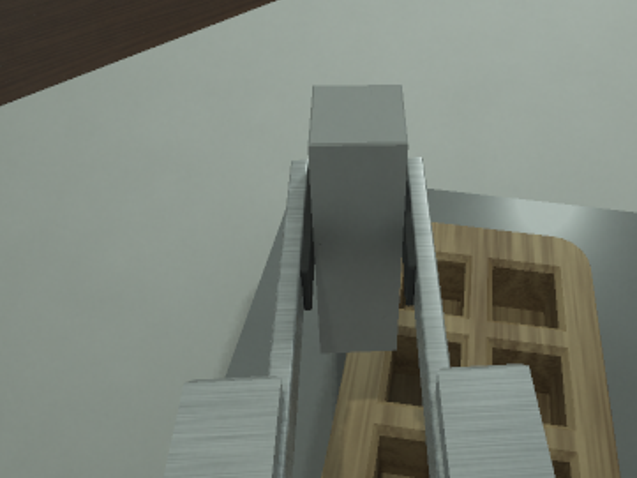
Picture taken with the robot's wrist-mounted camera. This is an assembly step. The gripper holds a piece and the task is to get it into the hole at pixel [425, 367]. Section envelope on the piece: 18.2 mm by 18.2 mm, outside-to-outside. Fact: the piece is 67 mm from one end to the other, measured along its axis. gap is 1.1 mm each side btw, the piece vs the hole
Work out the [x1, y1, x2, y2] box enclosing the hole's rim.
[384, 330, 462, 408]

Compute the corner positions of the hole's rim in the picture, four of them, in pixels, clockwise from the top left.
(394, 330), (462, 339), (458, 408), (384, 397)

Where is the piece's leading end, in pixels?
(358, 319)

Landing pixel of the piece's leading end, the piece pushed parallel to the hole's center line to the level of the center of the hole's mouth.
(358, 385)

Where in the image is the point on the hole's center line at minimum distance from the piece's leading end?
(432, 301)

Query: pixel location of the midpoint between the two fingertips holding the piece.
(357, 178)

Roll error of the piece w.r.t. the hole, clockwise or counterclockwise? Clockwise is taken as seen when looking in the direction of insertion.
Counterclockwise

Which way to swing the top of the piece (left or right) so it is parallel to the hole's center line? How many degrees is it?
0 degrees

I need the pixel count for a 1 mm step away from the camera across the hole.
3.3

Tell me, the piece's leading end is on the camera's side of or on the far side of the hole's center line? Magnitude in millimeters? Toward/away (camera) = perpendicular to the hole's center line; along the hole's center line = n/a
Camera's side, 6 mm

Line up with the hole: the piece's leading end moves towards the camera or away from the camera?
Away

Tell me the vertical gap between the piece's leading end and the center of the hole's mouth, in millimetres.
31 mm
